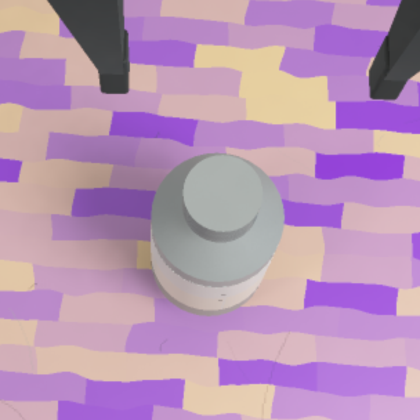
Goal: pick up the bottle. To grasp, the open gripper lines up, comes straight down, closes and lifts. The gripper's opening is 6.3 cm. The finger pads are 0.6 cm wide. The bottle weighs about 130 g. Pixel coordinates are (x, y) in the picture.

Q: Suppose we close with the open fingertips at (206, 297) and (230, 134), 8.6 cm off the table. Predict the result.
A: It's held firmly, and lifts cleanly.
